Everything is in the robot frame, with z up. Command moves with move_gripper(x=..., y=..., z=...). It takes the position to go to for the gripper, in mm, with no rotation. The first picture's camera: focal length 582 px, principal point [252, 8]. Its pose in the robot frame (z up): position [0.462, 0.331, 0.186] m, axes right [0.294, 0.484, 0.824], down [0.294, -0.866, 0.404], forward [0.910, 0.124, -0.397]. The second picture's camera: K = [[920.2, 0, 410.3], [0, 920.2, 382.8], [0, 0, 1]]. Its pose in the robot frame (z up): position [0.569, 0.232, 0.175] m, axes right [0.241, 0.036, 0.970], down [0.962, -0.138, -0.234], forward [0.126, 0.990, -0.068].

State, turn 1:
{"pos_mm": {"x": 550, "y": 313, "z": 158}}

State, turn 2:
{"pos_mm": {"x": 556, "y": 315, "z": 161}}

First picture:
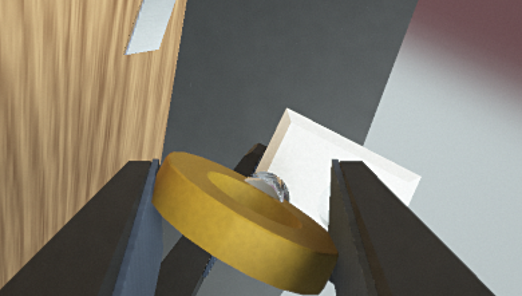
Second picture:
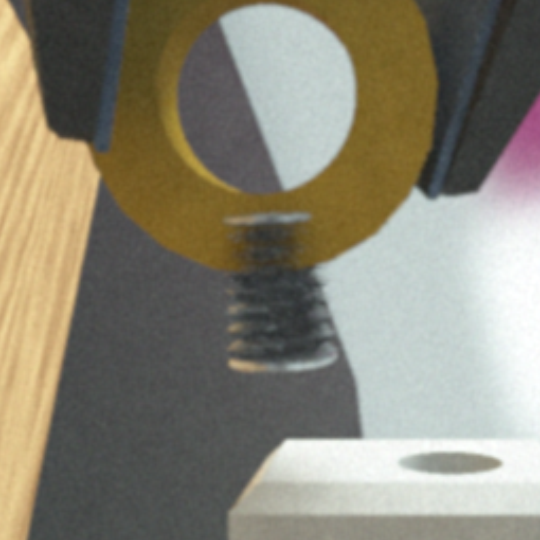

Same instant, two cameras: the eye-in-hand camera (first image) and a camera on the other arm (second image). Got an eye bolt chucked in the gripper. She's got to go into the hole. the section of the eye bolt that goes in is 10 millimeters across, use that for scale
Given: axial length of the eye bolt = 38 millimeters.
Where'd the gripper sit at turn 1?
{"x": 550, "y": 313, "z": 158}
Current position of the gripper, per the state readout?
{"x": 556, "y": 315, "z": 161}
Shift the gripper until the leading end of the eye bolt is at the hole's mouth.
move_gripper(x=569, y=320, z=173)
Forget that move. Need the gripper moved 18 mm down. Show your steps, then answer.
Now at {"x": 556, "y": 315, "z": 161}
Move by {"x": 0, "y": 0, "z": -18}
x: 556 + 0 = 556
y: 315 + 0 = 315
z: 161 - 18 = 143
Answer: move_gripper(x=556, y=315, z=143)
